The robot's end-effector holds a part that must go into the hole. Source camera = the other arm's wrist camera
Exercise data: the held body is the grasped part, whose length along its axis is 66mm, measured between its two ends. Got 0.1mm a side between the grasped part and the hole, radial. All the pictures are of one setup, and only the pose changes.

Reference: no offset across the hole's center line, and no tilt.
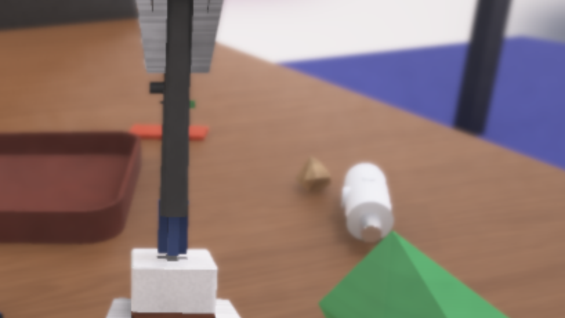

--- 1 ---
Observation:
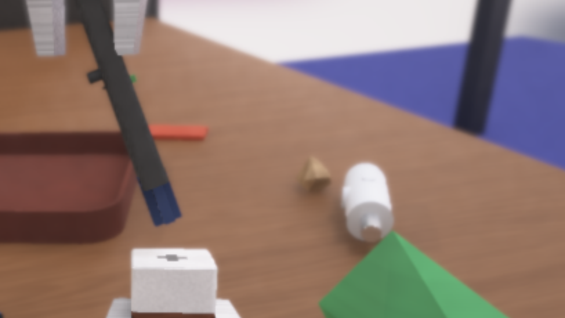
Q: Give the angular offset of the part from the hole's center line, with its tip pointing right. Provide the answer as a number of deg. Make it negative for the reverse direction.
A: 20.9
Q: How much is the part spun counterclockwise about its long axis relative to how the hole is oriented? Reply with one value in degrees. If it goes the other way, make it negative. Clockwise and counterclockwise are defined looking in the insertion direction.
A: 6.7
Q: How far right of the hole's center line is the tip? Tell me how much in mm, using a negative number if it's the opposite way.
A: -1
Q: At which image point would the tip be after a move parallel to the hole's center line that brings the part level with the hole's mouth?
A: (167,253)
